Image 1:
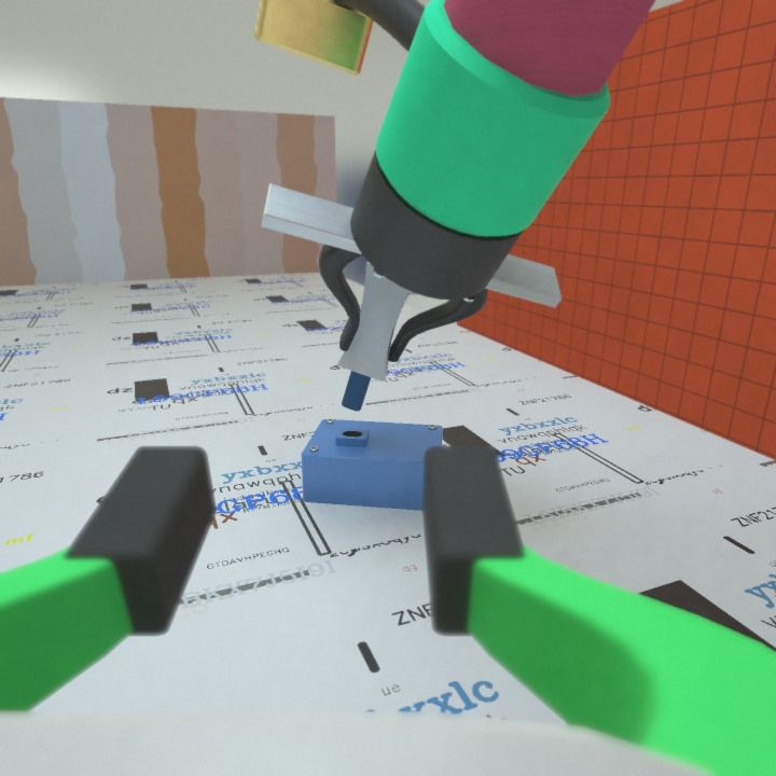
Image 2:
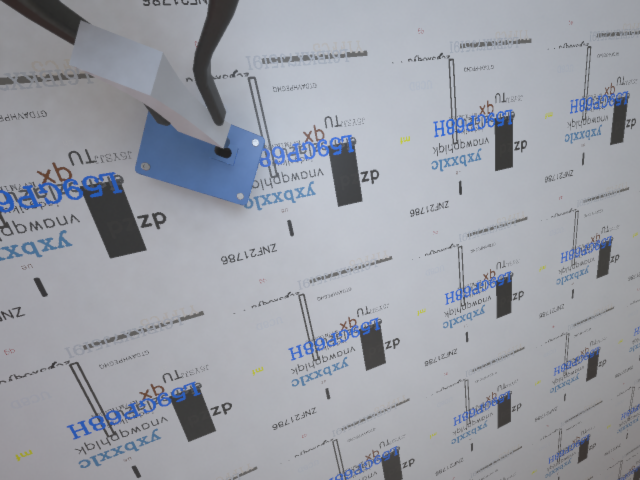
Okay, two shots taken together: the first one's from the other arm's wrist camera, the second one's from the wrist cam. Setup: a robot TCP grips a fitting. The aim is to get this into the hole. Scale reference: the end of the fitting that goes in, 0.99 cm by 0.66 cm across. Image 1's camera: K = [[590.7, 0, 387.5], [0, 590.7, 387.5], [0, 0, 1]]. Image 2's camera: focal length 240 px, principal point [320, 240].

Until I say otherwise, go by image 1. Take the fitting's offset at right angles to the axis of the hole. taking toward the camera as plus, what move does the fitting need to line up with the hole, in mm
-3.2 mm
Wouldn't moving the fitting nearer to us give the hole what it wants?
No
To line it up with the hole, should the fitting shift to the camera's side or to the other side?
the other side
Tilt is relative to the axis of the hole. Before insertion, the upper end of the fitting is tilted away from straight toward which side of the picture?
Right
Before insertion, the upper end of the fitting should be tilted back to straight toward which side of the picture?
Left
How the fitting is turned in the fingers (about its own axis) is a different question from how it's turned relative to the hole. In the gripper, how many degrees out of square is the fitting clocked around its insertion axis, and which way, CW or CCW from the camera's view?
20° CW
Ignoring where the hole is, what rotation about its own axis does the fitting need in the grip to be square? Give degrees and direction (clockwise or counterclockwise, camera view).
20° counterclockwise
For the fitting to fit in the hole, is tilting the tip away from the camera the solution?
No
